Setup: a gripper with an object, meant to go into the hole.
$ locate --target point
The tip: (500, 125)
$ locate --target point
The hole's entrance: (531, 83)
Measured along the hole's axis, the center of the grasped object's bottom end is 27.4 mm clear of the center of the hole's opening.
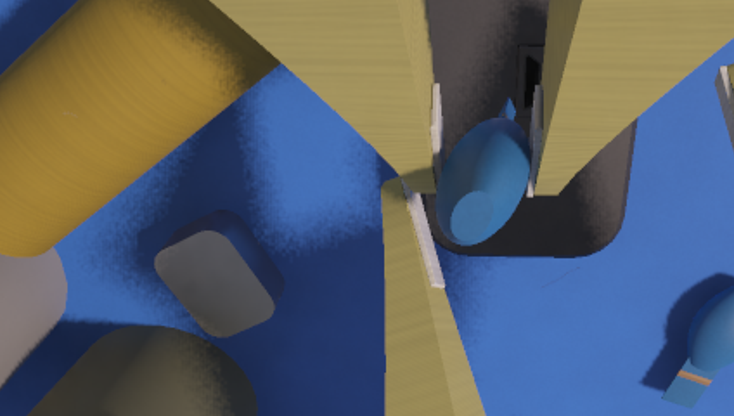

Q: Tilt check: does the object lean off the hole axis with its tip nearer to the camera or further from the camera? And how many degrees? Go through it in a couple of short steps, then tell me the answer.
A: Tip at (500, 125)
30 mm back along its center line: (481, 185)
If it were straight, that would be at (502, 191)
The difference has a component of 7.0 px nearer to the camera
At about 6.3 px/mm, that's 7.0 / 6.3 = 1.1 mm
Its tail end leans asin(1.1 / 30) = 2° that way, so its tip points further from the camera
=> Further, 2 degrees

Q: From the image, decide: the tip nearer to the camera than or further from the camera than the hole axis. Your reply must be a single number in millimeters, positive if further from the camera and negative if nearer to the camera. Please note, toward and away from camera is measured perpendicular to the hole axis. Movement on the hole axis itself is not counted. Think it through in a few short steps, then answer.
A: Tip at (500, 125), hole at (531, 83)
Gap along the axis ≈ 27.4 mm
Pushed straight in, it lands at (499, 82)
Its miss has a component of 4.2 px nearer to the camera
Scale that way ≈ 4.85 px/mm
Offset = 4.2 / 4.85 = 0.9 mm
=> -0.9

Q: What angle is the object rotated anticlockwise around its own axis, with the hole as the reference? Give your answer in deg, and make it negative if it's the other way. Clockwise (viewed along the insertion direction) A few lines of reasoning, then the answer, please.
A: Across its tip, its midline runs from (494, 122) to (505, 128)
Matched to the hole, that would run from (494, 125) to (506, 125)
So it's rolled about 27° clockwise
=> -27

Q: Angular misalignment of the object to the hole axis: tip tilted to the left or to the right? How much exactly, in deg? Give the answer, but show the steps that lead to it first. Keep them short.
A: Tip at (500, 125)
30 mm back along its center line: (481, 185)
If it were straight, that would be at (502, 191)
The difference has a component of 20.0 px to the left
At about 6.65 px/mm, that's 20.0 / 6.65 = 3.0 mm
Its tail end leans asin(3.0 / 30) = 6° that way, so its tip points to the right
=> Right, 6 degrees

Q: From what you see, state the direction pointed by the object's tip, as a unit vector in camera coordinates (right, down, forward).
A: [0.12, -0.56, 0.82]

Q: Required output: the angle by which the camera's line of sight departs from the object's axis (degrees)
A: 18 degrees

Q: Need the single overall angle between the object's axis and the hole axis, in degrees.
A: 6 degrees
